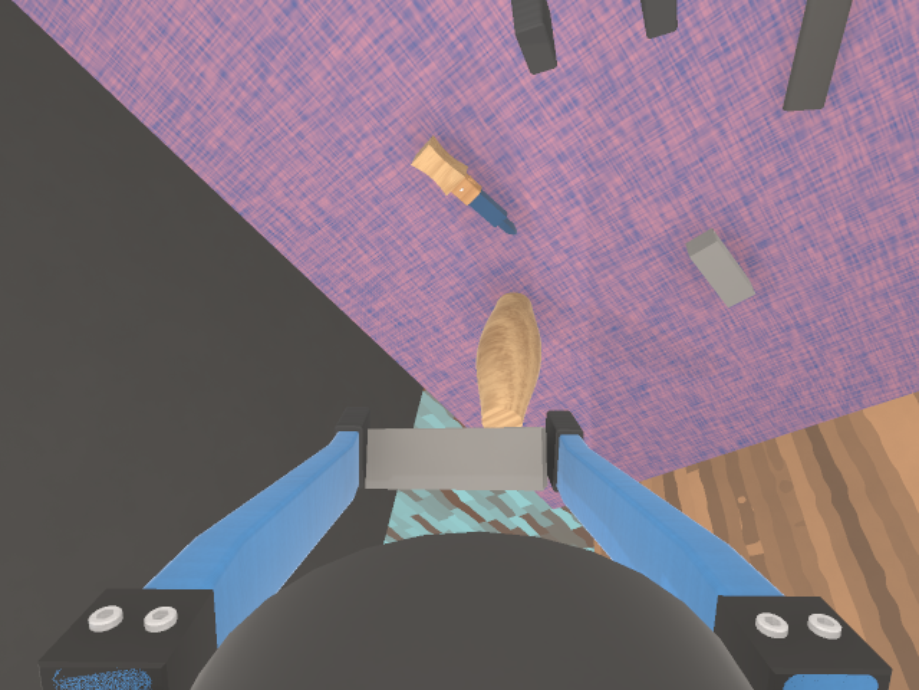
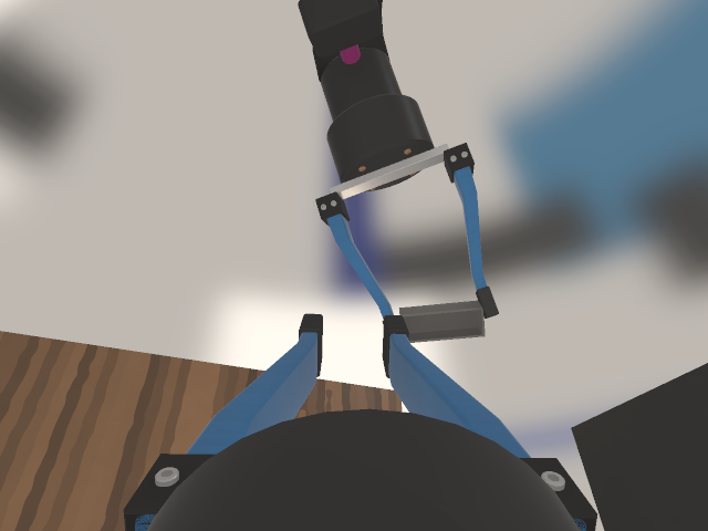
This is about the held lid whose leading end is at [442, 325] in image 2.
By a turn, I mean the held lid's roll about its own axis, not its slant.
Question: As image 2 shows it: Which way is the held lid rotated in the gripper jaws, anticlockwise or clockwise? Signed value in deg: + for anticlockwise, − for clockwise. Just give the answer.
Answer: -13.6
